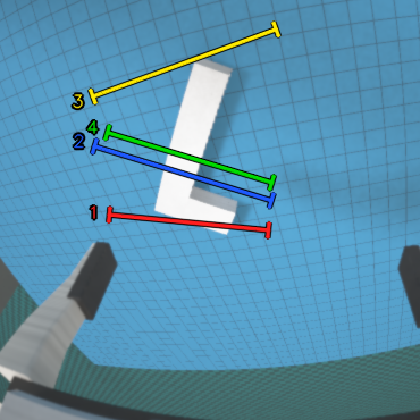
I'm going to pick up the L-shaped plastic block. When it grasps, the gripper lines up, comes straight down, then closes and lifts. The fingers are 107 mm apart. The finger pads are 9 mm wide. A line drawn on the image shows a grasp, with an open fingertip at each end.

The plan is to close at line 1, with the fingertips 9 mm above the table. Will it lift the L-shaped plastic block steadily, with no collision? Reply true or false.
false
